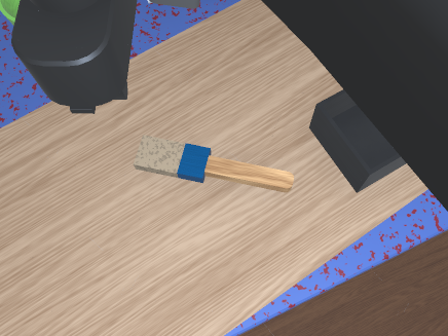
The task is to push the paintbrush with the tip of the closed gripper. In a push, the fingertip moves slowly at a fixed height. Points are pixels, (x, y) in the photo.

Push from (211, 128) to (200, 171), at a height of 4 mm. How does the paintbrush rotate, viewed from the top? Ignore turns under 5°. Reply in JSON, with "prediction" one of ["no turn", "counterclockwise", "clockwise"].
{"prediction": "counterclockwise"}
